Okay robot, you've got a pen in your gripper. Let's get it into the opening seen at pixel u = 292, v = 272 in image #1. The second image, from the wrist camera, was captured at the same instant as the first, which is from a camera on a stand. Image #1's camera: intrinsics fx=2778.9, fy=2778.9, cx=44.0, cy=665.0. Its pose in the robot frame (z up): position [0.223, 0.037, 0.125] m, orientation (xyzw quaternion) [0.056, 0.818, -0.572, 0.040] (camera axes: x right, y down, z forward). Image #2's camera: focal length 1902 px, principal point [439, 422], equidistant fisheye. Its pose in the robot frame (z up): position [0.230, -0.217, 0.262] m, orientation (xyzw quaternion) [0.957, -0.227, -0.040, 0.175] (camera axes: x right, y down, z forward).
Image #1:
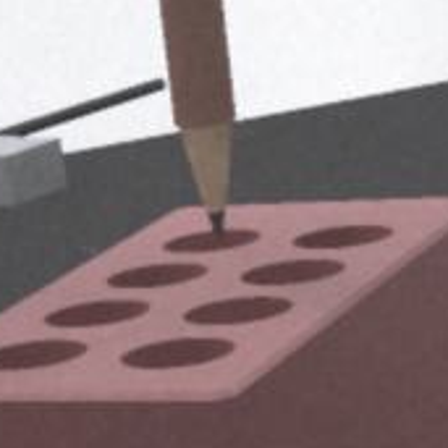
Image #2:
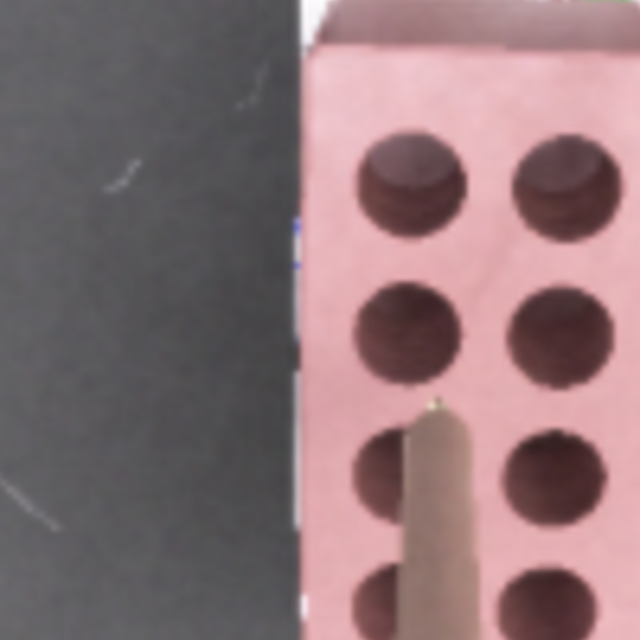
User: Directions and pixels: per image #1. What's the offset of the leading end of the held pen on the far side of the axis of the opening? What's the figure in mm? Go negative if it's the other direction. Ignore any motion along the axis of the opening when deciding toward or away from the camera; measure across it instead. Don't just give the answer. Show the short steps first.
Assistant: Image #1: leading end at [219, 239], opening at [292, 272]
Image #2: leading end at [438, 399], opening at [404, 476]
Let g be the gap along the axis, d the offset away from image #1's camera, and s the offset to the right in image #1
s ≈ -8.2 mm
In image #1 it looks 4.7 mm out along the axis: 0.98 g + 0.22 d = 4.7
In image #2 it looks -8.9 mm out along the axis: 0.38 g + 0.85 d + 0.37 s = -8.9
Solving: g = 7.1 mm, d = -10.1 mm
=> -10.1

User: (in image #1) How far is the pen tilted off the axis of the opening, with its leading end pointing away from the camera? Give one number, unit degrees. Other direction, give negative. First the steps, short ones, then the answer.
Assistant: If it were straight, the pen would be seen about 78° from end-on
It's seen about 77° from end-on
Its tail end leans 78 - 77 = 1° closer to the camera, so its leading end points farther from the camera
=> +1
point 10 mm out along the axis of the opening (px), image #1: [284, 190]
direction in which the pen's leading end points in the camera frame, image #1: [0.14, 0.92, 0.37]
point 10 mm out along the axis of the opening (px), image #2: [403, 509]
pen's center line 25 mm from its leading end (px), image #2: [438, 477]
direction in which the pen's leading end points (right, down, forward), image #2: [0.00, -0.33, 0.94]
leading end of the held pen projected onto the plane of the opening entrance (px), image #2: [438, 378]
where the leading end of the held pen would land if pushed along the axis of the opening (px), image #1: [225, 299]

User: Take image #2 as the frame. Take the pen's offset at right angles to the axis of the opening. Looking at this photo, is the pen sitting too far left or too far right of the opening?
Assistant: It's sitting too far right.

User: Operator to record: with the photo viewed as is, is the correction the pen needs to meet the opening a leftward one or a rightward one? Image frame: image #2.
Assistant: Leftward
